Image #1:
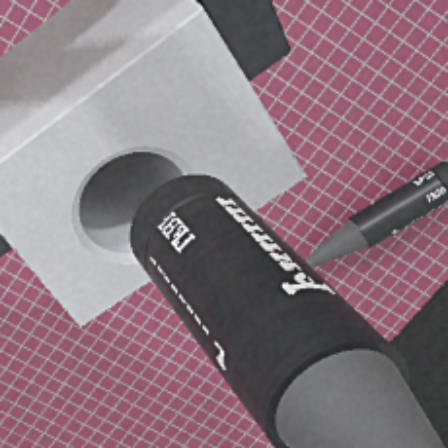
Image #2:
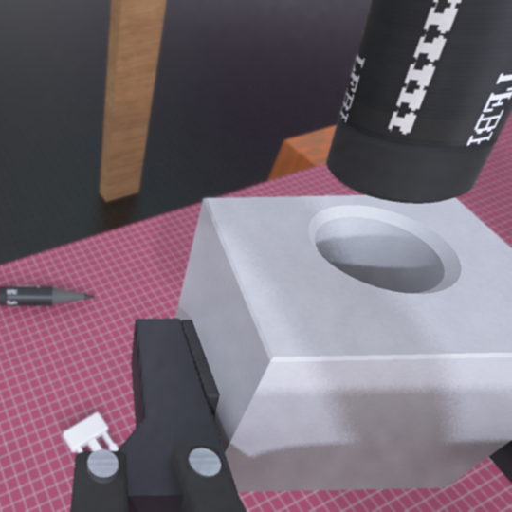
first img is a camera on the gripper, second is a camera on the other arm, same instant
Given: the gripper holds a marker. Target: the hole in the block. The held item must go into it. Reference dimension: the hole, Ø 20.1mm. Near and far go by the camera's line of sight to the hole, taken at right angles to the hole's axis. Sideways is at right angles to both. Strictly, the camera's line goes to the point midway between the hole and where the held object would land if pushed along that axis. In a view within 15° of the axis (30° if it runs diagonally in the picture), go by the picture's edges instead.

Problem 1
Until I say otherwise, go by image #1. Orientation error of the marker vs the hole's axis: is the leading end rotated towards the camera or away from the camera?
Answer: Towards

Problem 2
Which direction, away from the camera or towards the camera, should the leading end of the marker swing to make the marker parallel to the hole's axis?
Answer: Away

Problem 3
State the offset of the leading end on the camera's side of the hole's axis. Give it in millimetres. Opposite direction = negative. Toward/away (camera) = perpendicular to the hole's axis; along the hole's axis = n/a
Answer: +1

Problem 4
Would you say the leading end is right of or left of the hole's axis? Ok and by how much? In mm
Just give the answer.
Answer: Right, 5 mm

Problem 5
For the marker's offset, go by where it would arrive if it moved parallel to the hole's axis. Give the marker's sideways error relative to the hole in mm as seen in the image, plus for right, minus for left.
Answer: +5 mm

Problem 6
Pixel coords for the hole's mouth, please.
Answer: (135, 207)

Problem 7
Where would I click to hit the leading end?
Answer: (181, 223)

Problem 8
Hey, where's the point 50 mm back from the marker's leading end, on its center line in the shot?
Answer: (341, 407)

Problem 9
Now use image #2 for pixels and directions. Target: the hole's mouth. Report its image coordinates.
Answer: (381, 244)

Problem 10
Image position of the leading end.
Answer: (393, 174)

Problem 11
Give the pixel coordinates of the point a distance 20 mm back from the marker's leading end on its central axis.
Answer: (450, 28)

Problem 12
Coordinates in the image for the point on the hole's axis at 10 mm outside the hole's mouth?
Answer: (410, 196)

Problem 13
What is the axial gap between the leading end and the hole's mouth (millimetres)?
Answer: 15 mm

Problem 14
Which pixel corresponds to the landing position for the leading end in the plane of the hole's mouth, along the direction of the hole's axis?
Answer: (353, 248)

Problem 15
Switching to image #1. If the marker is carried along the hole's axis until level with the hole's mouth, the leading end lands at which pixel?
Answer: (158, 187)

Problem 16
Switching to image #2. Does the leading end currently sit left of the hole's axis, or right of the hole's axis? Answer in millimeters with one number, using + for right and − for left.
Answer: -3

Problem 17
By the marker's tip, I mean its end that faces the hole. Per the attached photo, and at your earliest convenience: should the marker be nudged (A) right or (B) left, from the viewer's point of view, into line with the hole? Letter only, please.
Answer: A
